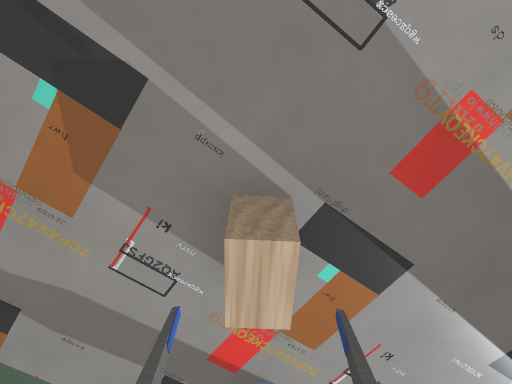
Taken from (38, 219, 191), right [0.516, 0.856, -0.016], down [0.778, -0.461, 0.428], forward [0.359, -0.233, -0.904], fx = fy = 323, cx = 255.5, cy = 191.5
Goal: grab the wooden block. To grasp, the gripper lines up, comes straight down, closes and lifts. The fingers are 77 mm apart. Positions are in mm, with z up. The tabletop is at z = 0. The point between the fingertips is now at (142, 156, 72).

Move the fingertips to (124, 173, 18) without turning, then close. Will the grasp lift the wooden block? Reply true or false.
true

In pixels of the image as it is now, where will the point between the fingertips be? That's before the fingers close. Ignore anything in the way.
(268, 214)

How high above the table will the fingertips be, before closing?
18 mm
